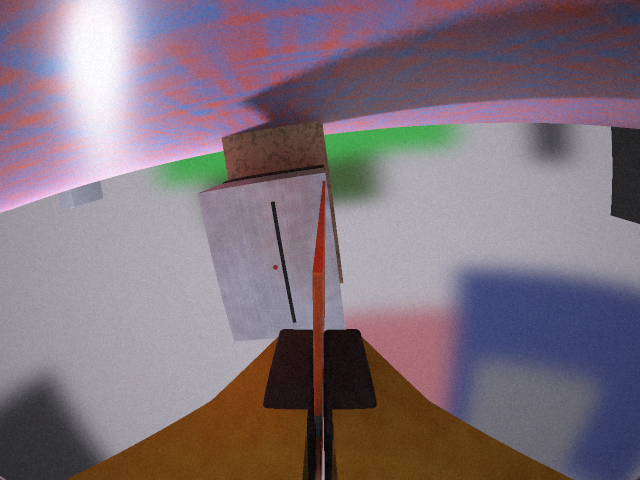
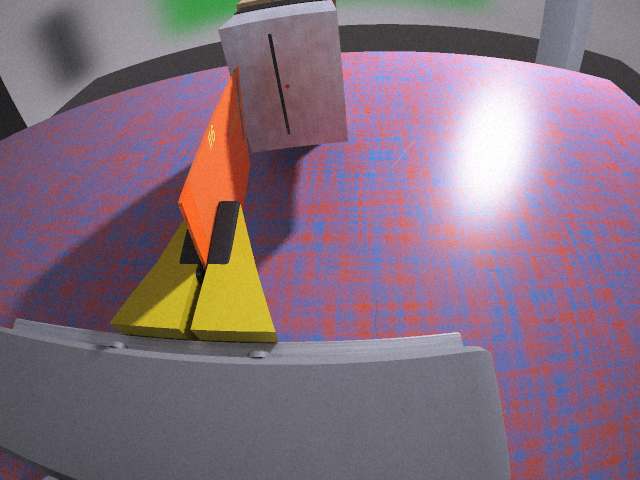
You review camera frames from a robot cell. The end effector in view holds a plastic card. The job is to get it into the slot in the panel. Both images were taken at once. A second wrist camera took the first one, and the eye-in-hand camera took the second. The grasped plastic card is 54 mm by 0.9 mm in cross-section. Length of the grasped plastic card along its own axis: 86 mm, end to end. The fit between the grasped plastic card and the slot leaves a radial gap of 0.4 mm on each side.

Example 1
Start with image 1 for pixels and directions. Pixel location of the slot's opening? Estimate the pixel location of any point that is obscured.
(283, 266)
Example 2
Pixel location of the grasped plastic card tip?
(323, 254)
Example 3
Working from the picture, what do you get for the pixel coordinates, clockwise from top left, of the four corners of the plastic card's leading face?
(322, 184), (325, 184), (324, 316), (322, 316)
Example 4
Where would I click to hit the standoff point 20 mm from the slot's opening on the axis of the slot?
(278, 285)
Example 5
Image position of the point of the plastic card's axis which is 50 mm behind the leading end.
(322, 325)
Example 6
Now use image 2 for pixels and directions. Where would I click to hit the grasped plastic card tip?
(243, 119)
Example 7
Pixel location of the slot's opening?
(279, 87)
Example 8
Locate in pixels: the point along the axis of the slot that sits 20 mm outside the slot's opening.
(276, 105)
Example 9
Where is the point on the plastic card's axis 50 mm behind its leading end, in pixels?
(225, 188)
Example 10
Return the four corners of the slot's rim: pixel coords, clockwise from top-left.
(267, 35), (271, 35), (290, 133), (287, 133)
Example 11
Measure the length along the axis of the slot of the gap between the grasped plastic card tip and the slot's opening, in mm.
14.1 mm
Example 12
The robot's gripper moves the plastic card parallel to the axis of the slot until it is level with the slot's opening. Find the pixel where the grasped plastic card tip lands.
(248, 106)
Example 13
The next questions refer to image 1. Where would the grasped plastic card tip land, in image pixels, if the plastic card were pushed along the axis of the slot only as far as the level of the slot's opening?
(323, 243)
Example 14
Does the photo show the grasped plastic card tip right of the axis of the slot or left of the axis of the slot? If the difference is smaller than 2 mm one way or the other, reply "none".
Right
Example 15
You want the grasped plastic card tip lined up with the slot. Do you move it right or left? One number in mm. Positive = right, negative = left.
-14.9
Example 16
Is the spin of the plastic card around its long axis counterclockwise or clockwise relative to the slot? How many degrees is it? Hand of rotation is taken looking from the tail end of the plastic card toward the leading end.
Clockwise, 8 degrees
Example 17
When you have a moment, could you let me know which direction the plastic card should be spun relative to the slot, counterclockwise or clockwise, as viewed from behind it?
Counterclockwise
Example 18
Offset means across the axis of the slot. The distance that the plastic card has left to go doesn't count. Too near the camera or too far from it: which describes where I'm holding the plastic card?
Too near the camera.
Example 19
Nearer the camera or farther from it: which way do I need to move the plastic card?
Farther from it.
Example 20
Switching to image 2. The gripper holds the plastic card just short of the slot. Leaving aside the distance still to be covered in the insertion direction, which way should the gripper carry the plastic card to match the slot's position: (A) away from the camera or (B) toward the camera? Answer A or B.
B
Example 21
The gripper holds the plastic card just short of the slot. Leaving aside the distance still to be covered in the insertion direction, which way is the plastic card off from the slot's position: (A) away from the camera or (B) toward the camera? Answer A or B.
A
